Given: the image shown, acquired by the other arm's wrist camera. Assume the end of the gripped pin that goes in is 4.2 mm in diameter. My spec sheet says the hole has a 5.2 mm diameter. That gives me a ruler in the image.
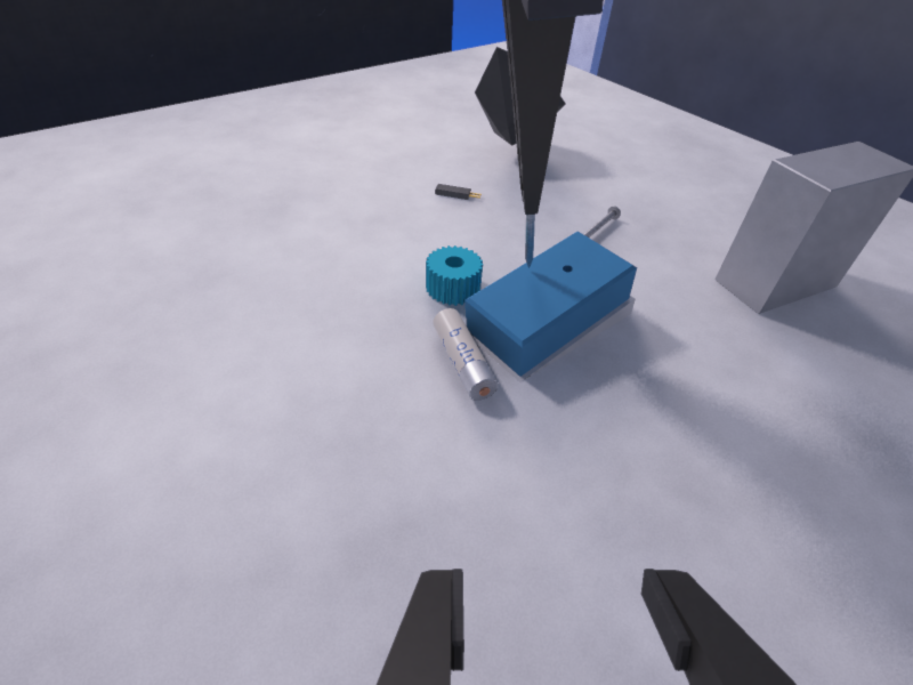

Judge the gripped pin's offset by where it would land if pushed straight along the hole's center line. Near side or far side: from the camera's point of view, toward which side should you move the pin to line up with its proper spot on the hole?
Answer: Far side
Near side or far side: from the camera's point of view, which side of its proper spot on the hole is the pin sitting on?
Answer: Near side
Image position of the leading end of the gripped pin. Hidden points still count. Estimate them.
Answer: (528, 267)
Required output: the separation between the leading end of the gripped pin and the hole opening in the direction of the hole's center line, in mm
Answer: 2 mm
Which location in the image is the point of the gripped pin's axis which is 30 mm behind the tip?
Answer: (530, 217)
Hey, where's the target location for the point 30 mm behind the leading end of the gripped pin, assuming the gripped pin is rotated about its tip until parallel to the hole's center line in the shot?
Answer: (531, 218)
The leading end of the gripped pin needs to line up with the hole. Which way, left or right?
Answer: Right
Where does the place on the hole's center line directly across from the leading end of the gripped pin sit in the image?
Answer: (568, 266)
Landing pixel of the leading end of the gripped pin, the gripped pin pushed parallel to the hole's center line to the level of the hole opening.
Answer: (528, 270)
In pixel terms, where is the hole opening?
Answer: (567, 268)
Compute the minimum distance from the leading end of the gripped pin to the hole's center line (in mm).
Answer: 19 mm
